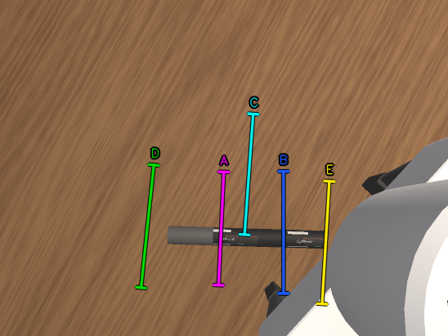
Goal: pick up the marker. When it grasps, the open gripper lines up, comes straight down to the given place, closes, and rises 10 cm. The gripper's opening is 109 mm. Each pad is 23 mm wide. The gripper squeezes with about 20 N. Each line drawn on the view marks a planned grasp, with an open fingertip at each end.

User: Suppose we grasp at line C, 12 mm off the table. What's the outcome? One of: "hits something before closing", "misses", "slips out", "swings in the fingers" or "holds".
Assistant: hits something before closing
